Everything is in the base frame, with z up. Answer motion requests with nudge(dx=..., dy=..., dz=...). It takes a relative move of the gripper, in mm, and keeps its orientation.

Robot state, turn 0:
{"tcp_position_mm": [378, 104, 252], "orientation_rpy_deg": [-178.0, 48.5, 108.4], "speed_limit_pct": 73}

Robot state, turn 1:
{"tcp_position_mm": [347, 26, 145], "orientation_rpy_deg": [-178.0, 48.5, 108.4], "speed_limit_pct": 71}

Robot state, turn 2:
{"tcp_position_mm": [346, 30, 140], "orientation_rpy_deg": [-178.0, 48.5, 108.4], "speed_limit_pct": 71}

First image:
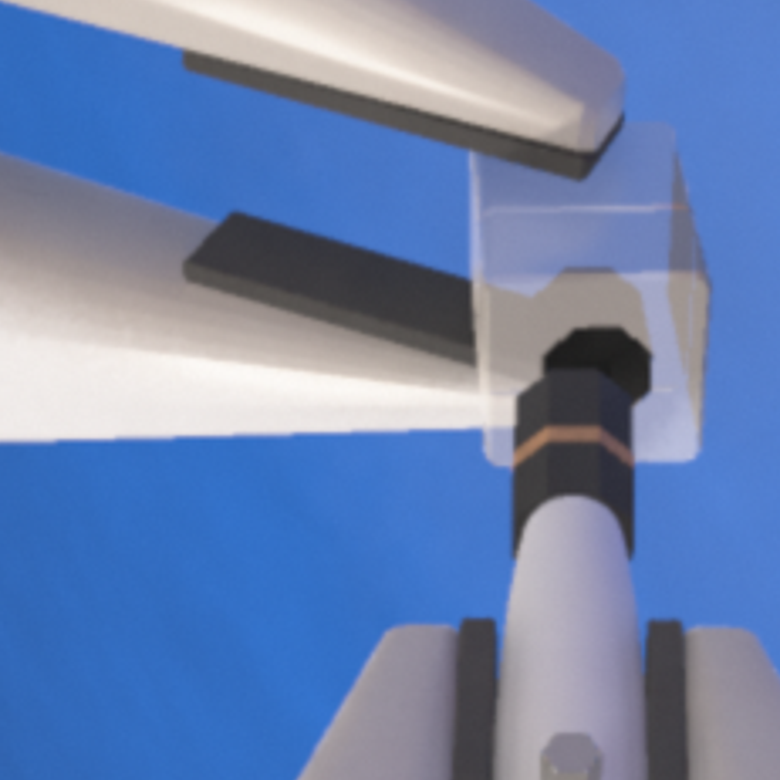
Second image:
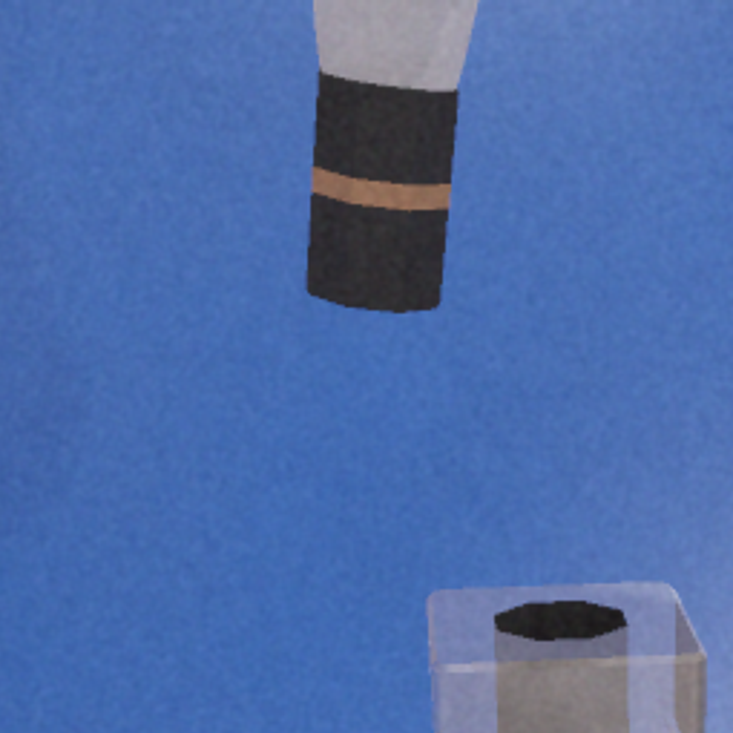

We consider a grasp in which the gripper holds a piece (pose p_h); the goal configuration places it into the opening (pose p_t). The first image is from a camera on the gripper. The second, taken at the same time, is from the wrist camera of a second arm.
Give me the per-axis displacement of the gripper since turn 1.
[-1, 4, -5]
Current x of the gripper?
346 mm
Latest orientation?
[-178.0, 48.5, 108.4]
